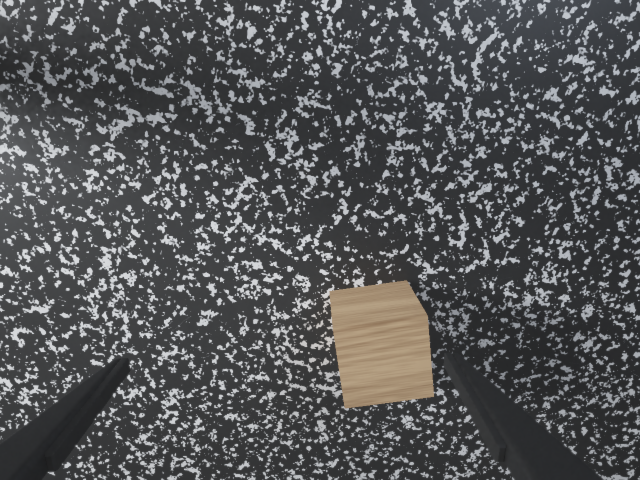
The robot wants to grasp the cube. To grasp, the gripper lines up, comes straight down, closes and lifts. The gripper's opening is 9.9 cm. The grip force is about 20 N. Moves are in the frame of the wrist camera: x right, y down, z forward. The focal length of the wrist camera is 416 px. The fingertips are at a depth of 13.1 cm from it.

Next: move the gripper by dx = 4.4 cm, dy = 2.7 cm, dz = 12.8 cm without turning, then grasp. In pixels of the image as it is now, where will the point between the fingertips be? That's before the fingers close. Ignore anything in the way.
[374, 344]

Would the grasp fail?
No

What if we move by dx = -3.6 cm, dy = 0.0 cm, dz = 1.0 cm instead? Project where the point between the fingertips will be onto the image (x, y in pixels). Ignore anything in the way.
[182, 353]

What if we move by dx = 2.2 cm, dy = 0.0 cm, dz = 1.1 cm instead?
[355, 352]

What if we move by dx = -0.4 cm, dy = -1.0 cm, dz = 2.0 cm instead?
[280, 316]

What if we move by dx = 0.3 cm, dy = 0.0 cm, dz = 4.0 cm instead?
[303, 332]

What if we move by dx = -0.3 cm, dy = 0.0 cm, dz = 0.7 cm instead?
[280, 354]

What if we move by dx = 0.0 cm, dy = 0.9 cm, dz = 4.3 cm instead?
[295, 353]

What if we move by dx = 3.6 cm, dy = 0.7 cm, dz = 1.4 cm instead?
[393, 368]
